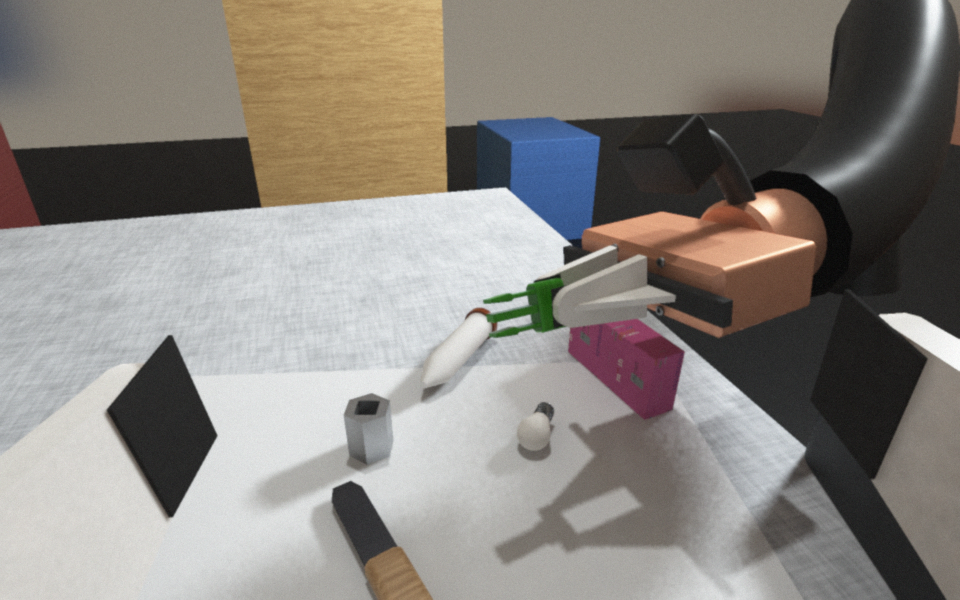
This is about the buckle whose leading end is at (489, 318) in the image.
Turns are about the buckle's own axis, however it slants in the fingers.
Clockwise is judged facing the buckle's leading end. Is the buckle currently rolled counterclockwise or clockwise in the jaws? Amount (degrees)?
16.7° counterclockwise

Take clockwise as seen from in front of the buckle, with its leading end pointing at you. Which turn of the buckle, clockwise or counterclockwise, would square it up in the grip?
clockwise
